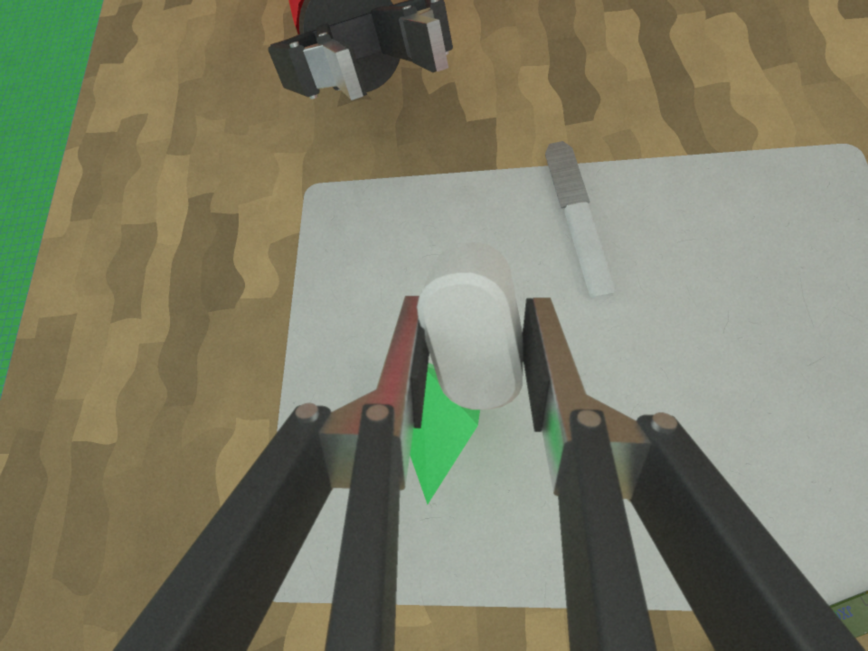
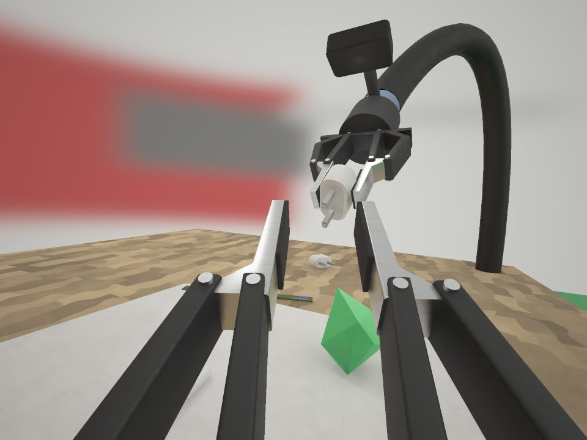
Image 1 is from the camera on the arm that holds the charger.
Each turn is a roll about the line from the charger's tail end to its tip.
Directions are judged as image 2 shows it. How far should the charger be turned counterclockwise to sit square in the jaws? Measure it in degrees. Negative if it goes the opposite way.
14
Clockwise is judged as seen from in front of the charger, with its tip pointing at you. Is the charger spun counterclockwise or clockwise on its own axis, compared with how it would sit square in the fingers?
clockwise
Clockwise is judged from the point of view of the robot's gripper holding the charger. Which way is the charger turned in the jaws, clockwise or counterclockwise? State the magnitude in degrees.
counterclockwise, 14°
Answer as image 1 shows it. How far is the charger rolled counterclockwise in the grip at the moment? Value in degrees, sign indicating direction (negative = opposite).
14
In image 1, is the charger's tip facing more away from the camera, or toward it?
away
